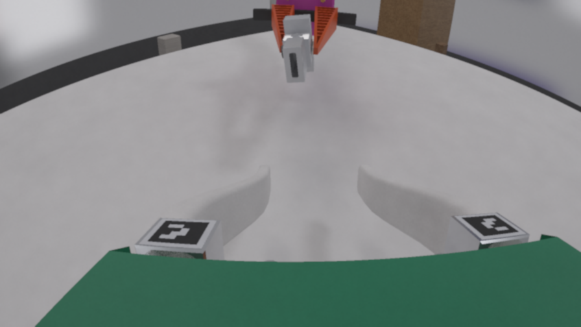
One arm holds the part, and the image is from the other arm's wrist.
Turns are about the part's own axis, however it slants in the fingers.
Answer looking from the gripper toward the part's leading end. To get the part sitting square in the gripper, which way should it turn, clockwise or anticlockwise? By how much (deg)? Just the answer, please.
8° anticlockwise

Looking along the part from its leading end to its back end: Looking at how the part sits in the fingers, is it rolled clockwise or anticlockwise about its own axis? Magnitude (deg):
8° anticlockwise

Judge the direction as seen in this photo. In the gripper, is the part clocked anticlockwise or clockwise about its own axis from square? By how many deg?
8° anticlockwise

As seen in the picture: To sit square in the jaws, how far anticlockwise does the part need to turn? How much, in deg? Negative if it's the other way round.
-8
